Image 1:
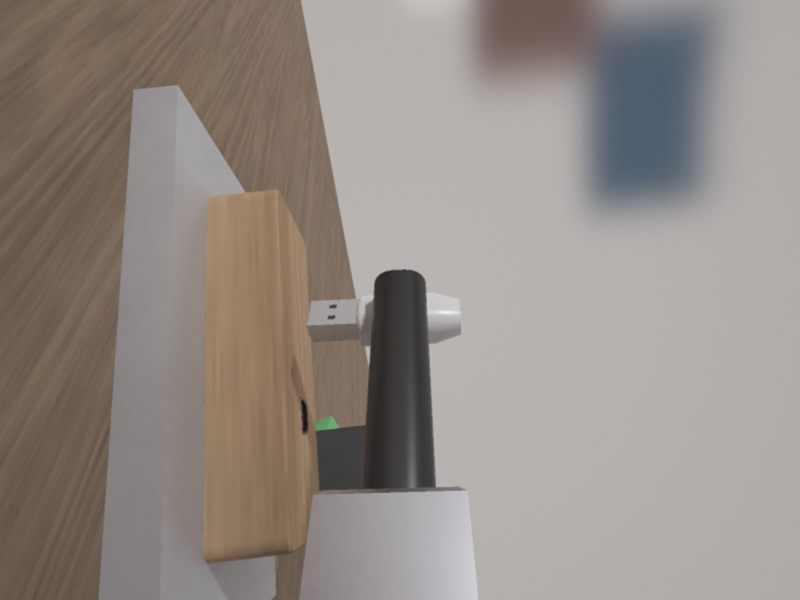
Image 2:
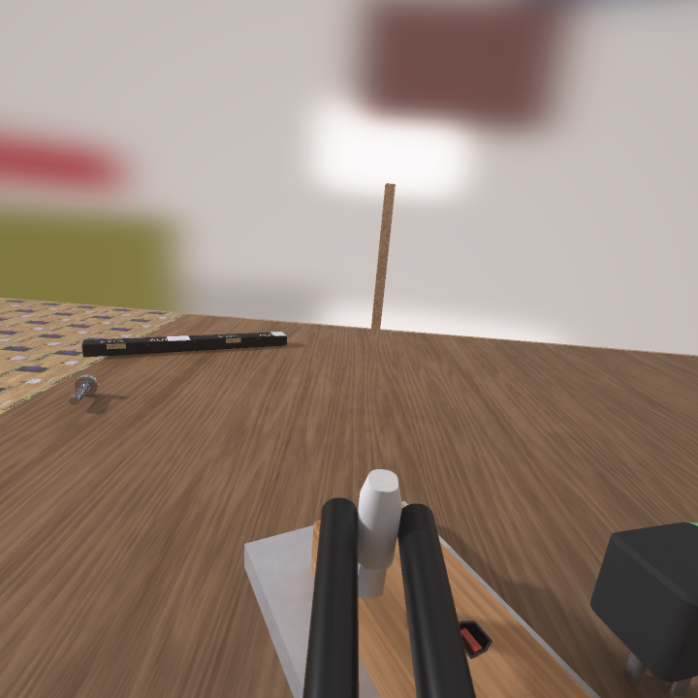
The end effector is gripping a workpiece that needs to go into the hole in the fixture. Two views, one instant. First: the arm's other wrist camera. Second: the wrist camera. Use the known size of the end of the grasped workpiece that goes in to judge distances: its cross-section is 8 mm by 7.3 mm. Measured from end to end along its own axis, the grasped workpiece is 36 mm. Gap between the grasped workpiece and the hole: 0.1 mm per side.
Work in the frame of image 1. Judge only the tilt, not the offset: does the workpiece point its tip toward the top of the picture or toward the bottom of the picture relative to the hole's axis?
up
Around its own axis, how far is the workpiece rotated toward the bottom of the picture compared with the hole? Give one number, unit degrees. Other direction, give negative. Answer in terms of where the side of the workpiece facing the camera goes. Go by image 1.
-28
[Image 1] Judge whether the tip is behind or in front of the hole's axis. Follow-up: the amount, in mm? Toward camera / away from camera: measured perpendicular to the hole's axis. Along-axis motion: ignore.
in front, 16.8 mm
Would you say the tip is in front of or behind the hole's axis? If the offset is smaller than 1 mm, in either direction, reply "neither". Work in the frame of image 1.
in front
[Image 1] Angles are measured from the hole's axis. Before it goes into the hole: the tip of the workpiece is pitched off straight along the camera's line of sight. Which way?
Away from the lens
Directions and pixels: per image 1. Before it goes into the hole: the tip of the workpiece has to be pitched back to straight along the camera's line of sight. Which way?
Toward the lens
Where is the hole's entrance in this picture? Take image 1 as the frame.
x=304, y=416
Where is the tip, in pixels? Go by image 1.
x=311, y=323
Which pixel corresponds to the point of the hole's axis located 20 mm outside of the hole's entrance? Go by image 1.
x=378, y=407
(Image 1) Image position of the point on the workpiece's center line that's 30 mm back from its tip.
x=435, y=318
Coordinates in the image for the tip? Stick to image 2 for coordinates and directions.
x=368, y=585
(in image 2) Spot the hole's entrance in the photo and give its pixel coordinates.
x=471, y=636
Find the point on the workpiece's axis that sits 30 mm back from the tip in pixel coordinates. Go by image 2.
x=380, y=498
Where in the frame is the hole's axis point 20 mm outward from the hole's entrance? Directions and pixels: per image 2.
x=484, y=576
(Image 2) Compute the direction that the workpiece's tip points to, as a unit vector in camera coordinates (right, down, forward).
[-0.08, 0.92, 0.38]
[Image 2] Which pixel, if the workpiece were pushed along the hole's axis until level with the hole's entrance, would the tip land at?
x=366, y=605
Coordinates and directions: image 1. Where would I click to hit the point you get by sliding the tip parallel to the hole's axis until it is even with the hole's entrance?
x=282, y=326
